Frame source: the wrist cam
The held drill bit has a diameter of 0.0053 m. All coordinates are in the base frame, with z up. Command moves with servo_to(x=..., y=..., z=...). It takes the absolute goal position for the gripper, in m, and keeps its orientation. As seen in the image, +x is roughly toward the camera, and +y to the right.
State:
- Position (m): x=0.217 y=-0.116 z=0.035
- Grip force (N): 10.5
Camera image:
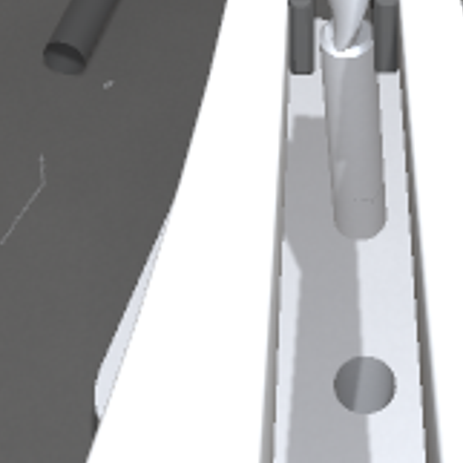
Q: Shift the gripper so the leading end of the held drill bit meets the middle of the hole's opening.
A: servo_to(x=0.218, y=-0.116, z=0.010)
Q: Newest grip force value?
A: 10.5 N
